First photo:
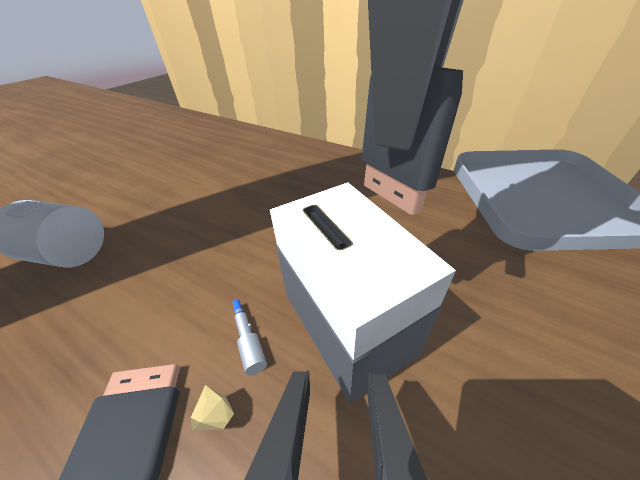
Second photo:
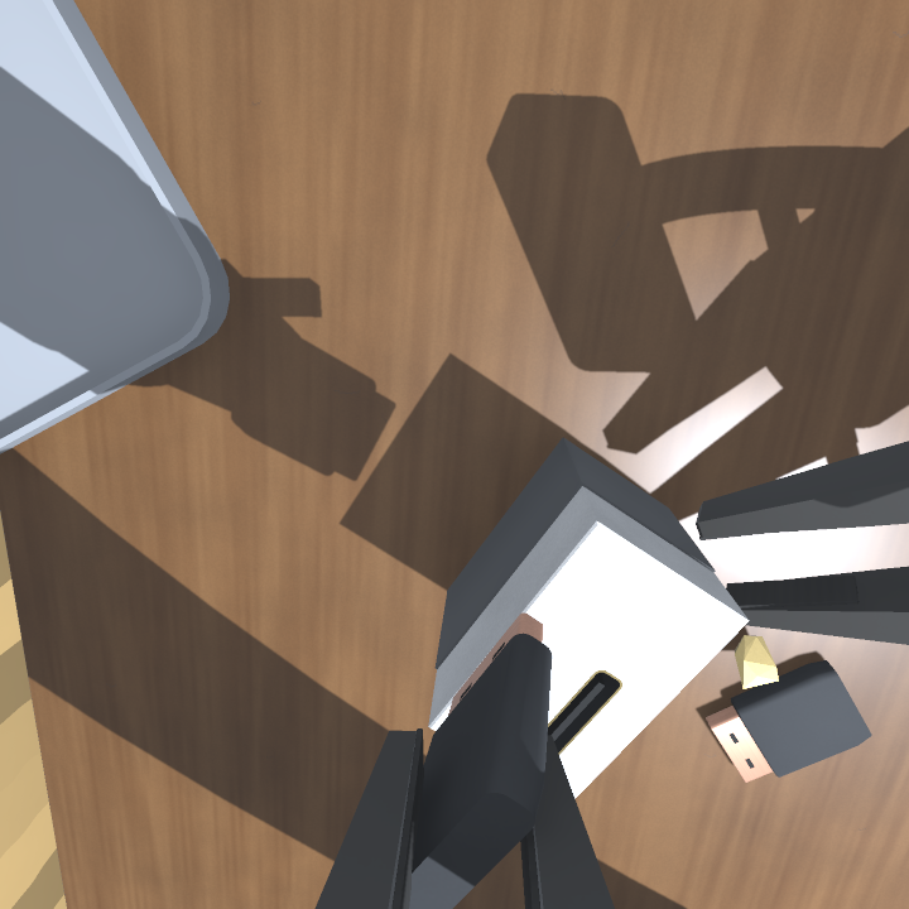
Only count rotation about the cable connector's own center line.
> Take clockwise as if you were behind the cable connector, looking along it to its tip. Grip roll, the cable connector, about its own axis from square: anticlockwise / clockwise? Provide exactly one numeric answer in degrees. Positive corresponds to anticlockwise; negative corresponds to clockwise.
-32
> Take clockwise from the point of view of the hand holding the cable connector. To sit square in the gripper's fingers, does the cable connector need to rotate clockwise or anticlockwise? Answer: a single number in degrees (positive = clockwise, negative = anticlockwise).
-32
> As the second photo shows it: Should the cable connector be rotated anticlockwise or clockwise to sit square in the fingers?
Anticlockwise
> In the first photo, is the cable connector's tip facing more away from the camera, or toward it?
Away
